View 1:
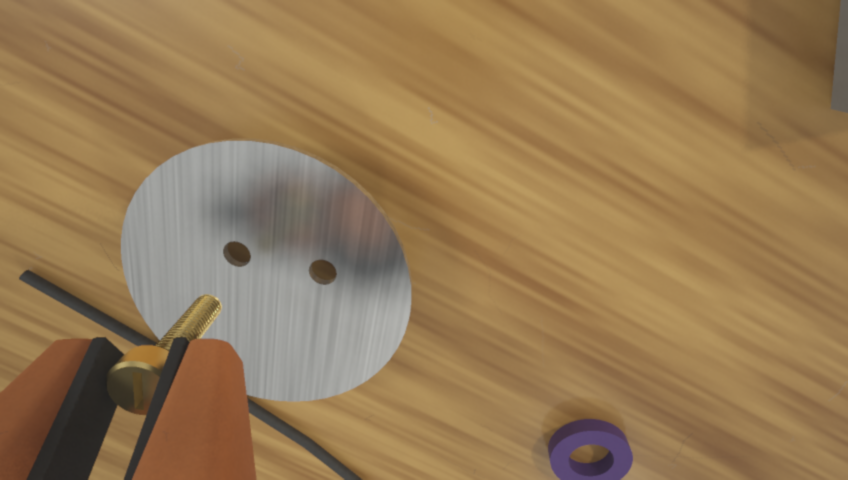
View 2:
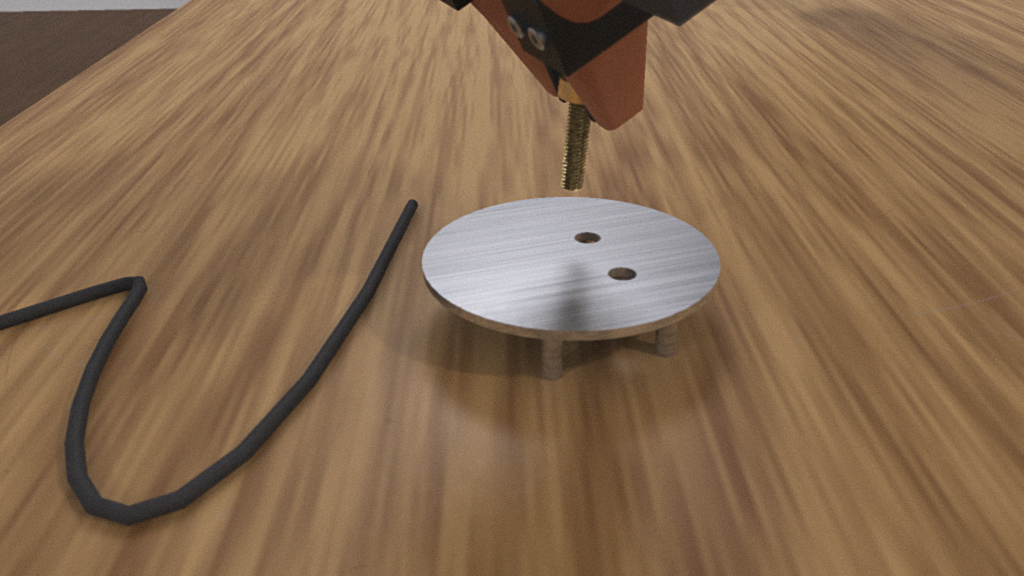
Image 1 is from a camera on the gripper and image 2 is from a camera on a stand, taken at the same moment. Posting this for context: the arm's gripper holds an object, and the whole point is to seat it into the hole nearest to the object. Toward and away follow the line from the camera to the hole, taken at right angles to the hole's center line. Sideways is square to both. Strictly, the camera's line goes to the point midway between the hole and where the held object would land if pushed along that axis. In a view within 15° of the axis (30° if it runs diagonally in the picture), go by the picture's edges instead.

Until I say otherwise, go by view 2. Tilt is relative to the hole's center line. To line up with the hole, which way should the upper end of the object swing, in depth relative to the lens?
Away from the lens
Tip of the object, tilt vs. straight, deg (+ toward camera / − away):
-3°
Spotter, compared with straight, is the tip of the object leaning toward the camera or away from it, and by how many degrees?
Away from the camera, 3°
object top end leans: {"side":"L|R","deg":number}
{"side":"R","deg":5}
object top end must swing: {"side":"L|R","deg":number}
{"side":"L","deg":5}
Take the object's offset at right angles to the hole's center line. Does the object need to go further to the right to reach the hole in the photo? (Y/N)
Y
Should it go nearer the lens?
No
